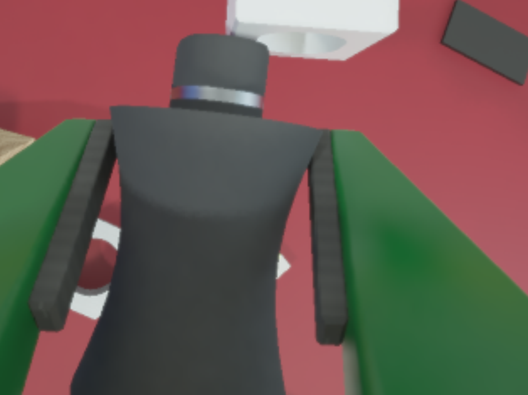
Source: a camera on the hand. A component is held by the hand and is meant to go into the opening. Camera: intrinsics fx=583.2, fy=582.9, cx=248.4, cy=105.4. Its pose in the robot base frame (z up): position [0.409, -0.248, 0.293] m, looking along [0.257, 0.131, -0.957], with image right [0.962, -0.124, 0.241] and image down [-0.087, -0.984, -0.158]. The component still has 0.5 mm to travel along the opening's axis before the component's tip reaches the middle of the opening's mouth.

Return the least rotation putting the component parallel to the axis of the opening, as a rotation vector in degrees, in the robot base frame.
[0, 0, 4]

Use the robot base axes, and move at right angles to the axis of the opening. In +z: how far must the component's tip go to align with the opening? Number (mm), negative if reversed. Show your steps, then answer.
Move right ≈ 8.8 mm, along [0.95, -0.18, 0.25]
Move away from the camera ≈ -0.3 mm, along [0.26, 0.06, -0.96]
z: 8.8 × 0.25 + -0.3 × -0.96 = 2.5 mm
=> 2.5

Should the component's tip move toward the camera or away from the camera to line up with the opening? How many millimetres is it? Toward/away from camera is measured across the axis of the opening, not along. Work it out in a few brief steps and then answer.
Tip at (223, 44), opening at (299, 44)
Gap along the axis ≈ 0.5 mm
Pushed straight in, it lands at (223, 40)
Its miss has a component of 0.5 px away from the camera
Scale that way ≈ 1.58 px/mm
Offset = 0.5 / 1.58 = 0.3 mm
=> Toward, 0.3 mm

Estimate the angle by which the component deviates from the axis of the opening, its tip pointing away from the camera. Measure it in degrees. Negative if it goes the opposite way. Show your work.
Tip at (223, 44)
30 mm back along its center line: (189, 307)
If it were straight, that would be at (208, 308)
The difference has a component of 0.7 px toward the camera
At about 2.57 px/mm, that's 0.7 / 2.57 = 0.3 mm
Its tail end leans asin(0.3 / 30) = 1° that way, so its tip points away from the camera
=> 1

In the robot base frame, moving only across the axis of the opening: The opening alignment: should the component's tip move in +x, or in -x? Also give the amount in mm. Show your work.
Move right ≈ 8.8 mm, along [0.95, -0.18, 0.25]
Move away from the camera ≈ -0.3 mm, along [0.26, 0.06, -0.96]
x: 8.8 × 0.95 + -0.3 × 0.26 = 8.3 mm
=> +x, 8.3 mm

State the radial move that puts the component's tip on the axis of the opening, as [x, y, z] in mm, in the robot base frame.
[8.3, -1.6, 2.5]

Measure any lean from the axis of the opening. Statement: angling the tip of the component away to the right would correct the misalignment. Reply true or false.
false

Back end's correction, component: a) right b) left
a

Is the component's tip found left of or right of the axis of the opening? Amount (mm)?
Left, 8.8 mm

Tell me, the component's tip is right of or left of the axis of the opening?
Left

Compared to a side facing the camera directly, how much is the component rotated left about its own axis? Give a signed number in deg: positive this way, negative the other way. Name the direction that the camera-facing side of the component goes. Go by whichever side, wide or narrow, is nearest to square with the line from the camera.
-17

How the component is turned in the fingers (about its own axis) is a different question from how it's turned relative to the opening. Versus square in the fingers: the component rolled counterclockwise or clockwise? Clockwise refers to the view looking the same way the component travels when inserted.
Clockwise

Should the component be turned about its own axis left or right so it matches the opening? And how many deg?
Left, 15 degrees
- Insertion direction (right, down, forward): [0.05, -1.00, 0.07]
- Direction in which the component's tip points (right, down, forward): [0.12, -0.99, 0.08]
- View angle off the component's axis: 80 degrees
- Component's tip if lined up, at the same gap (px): (299, 48)
